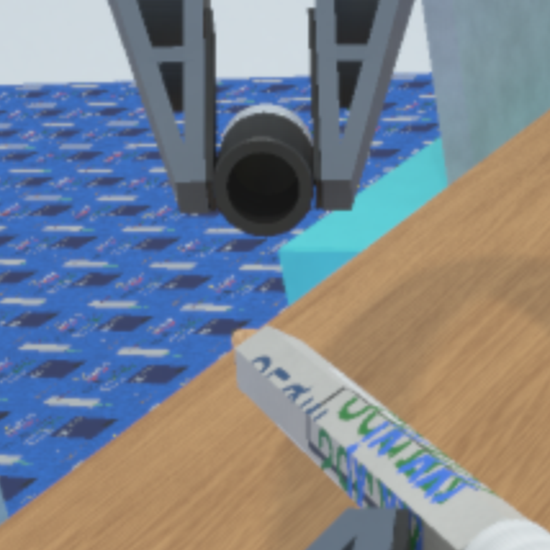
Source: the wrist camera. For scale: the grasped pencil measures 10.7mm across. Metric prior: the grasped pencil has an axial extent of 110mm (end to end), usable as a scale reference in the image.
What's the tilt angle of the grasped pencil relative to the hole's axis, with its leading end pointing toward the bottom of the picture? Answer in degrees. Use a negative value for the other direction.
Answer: 4
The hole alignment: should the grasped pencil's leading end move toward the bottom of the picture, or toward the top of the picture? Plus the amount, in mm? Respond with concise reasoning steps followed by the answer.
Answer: Leading end at (234,332), hole at (263,188)
Gap along the axis ≈ 46.0 mm
Pushed straight in, it lands at (246,246)
Its miss has a component of 57.6 px toward the bottom of the picture
Scale that way ≈ 5.82 px/mm
Offset = 57.6 / 5.82 = 9.9 mm
Final answer: up, 9.9 mm
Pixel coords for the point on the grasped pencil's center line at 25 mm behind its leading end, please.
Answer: (283,375)
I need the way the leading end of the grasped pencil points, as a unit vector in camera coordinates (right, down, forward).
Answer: [-0.40, -0.32, 0.86]
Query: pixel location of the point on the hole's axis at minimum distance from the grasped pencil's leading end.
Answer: (254,266)
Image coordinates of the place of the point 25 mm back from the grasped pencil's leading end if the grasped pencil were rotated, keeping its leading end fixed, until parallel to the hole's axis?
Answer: (226,393)
